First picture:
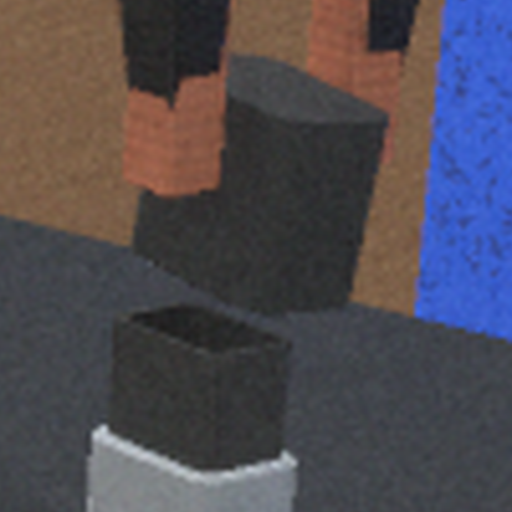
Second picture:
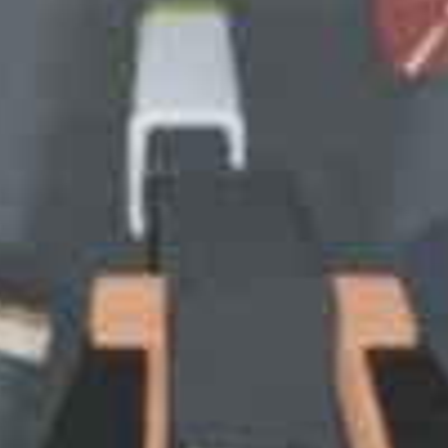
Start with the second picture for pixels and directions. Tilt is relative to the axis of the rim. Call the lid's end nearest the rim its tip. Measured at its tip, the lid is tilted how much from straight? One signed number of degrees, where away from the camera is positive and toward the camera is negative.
-6°

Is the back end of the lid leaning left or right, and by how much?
Right, 4°

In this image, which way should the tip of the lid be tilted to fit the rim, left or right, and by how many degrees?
Right, 4 degrees

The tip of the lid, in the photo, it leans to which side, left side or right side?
left

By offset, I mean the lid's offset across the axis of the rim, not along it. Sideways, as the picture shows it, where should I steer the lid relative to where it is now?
Further left

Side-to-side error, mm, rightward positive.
6.3 mm
